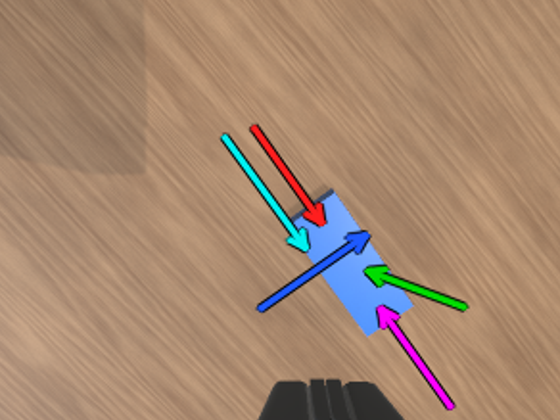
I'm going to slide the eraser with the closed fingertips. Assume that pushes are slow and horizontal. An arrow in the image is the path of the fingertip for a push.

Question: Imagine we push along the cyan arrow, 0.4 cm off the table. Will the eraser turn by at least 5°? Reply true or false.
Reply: true
